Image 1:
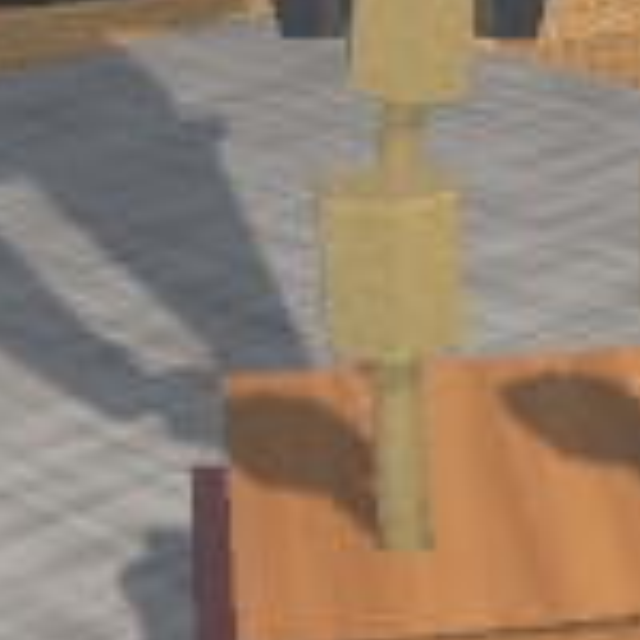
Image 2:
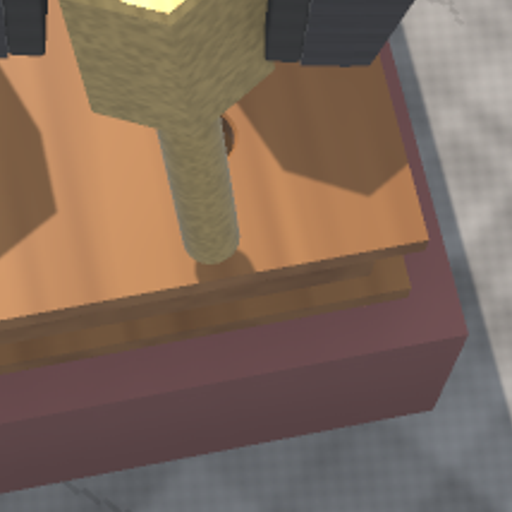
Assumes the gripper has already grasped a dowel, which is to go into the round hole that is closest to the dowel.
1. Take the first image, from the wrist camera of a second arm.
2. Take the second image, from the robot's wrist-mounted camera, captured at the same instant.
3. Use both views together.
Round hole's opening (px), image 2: (204, 136)
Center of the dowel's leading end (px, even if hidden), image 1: (383, 358)
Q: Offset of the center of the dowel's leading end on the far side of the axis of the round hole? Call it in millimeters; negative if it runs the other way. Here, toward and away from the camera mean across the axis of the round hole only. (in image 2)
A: -11
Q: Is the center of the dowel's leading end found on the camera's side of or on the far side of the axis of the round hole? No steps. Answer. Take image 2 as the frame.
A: Camera's side
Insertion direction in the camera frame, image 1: [-0.02, 0.91, 0.42]
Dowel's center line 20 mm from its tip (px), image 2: (190, 135)
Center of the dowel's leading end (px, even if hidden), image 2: (211, 239)
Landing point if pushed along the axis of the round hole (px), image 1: (384, 373)
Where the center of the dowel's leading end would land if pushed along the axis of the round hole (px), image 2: (210, 249)
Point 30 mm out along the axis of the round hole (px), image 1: (363, 163)
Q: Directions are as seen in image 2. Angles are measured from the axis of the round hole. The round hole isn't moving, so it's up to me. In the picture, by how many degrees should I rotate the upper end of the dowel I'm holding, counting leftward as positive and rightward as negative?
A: -7°
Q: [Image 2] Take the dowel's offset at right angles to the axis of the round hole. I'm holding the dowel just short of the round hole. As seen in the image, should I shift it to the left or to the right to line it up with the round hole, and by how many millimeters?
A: To the left, 1 mm
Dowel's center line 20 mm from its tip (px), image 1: (395, 201)
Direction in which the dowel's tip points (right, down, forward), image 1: [-0.14, 0.90, 0.41]
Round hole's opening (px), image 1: (377, 410)
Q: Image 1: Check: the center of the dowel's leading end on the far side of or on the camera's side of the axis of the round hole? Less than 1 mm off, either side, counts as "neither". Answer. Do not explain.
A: Far side
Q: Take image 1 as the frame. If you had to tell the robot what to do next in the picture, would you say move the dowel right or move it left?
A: I'd say move it left.
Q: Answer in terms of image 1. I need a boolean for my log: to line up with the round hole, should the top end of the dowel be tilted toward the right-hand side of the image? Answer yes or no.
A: no
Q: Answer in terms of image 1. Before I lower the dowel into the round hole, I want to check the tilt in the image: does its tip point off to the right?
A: No
